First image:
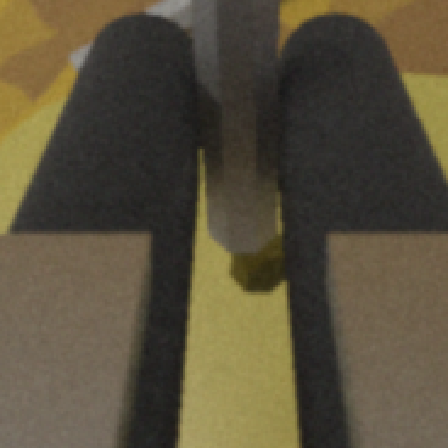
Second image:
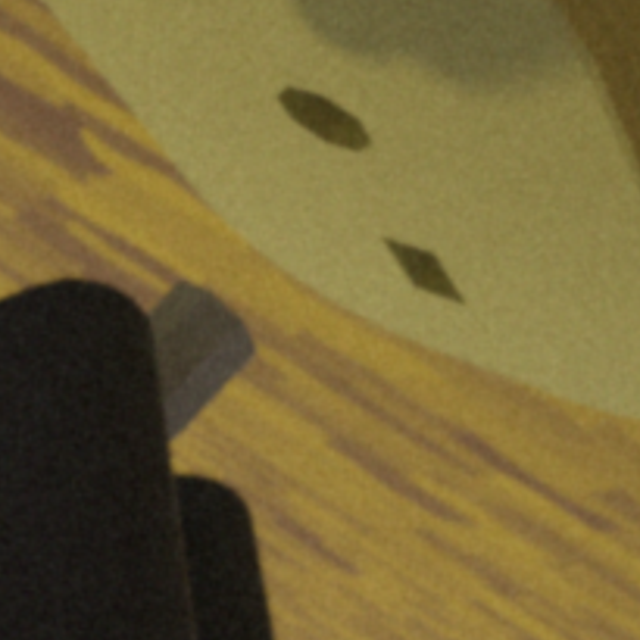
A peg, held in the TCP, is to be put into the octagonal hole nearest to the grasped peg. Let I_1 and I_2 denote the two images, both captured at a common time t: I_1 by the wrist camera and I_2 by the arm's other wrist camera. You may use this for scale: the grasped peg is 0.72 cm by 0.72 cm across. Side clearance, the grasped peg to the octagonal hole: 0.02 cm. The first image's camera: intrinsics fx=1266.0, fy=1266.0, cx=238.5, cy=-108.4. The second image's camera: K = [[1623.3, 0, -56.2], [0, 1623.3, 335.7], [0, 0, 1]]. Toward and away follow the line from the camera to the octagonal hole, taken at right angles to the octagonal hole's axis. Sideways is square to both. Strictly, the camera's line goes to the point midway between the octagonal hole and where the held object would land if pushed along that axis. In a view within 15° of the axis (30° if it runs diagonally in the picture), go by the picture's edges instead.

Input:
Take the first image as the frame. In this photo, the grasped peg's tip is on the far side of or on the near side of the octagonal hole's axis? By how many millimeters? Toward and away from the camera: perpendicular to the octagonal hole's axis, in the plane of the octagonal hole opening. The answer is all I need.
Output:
5.0 mm to the near side

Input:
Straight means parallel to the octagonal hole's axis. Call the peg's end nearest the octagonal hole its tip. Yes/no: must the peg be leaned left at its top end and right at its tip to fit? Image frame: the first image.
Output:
yes
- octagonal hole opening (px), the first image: (261, 261)
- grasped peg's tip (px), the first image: (242, 220)
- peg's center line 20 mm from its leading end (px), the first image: (239, 116)
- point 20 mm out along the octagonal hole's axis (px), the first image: (214, 181)
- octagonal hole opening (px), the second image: (324, 119)
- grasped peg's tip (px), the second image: (214, 321)
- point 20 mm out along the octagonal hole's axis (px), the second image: (182, 341)
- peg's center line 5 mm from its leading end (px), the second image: (167, 370)
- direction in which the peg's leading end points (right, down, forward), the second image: [0.69, -0.67, 0.26]
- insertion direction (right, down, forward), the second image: [0.55, -0.83, 0.13]
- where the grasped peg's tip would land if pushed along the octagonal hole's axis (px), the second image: (351, 106)
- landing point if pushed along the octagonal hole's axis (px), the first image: (284, 293)
